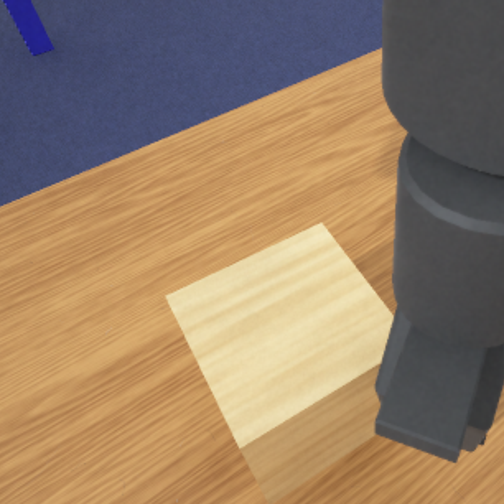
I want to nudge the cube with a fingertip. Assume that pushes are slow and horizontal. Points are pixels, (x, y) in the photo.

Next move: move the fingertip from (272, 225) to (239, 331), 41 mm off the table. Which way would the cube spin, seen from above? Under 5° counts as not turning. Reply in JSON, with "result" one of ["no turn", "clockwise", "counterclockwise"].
{"result": "counterclockwise"}
